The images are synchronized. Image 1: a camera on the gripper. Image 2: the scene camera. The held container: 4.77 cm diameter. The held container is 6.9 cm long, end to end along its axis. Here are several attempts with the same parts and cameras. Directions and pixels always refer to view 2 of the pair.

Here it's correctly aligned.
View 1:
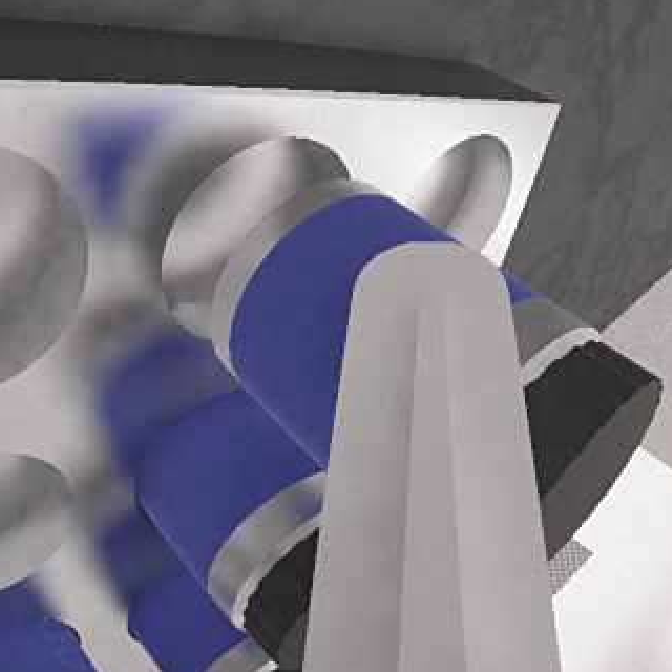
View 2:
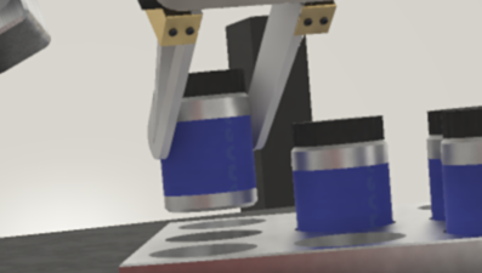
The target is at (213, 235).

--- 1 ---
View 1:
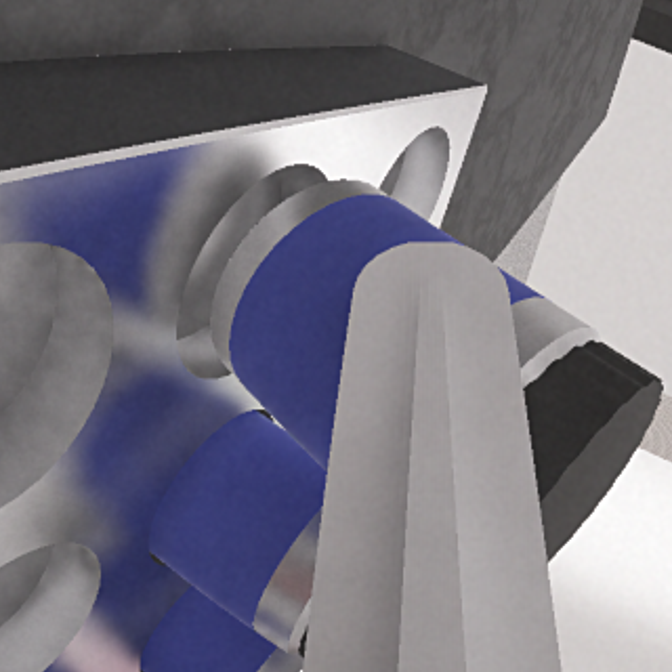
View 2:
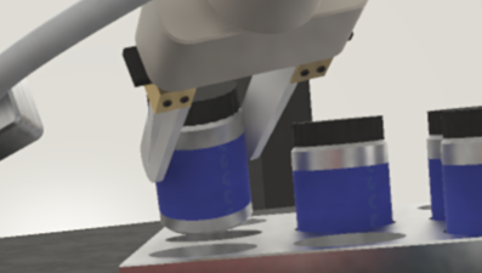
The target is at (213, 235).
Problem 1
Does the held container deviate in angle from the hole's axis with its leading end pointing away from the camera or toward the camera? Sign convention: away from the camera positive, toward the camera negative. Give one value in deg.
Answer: 16

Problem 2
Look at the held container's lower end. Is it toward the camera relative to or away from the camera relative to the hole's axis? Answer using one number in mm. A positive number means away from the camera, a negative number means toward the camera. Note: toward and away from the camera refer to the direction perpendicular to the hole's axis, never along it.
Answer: 2.4

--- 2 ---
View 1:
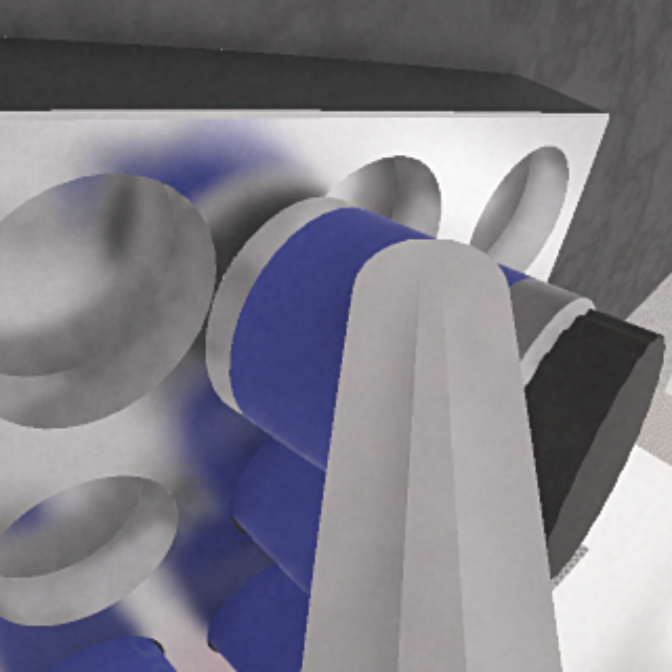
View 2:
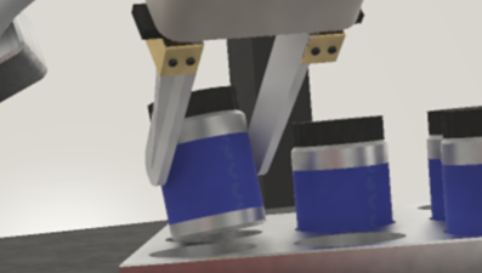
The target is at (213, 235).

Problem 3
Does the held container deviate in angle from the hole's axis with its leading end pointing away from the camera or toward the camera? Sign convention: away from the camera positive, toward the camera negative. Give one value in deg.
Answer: -6

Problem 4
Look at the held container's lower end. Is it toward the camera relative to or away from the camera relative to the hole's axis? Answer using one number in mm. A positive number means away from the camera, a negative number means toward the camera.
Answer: -24.2
